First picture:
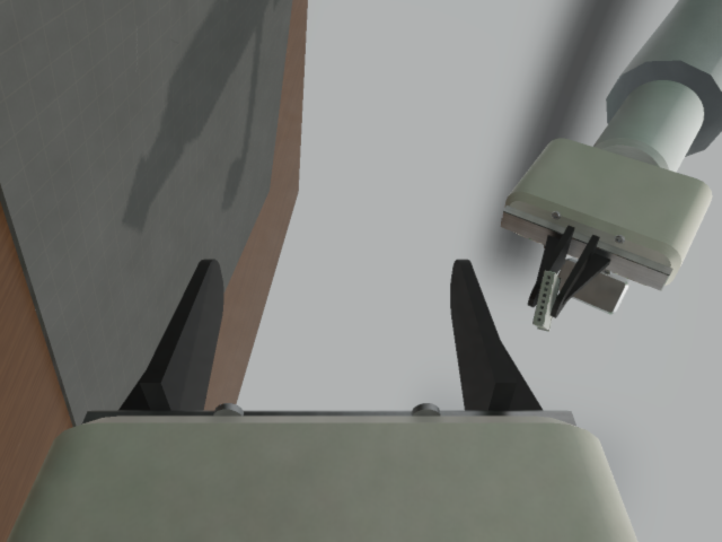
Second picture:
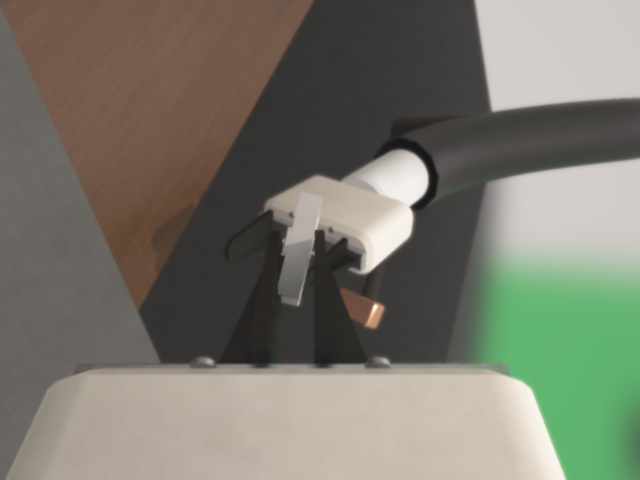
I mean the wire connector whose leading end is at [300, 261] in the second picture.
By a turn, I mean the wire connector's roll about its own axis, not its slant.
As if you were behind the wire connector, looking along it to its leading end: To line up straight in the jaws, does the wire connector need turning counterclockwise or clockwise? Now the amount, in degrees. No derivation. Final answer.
counterclockwise, 13°

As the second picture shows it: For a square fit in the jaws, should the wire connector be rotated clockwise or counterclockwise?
counterclockwise

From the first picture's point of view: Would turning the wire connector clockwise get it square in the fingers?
yes

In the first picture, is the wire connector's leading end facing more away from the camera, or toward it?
toward
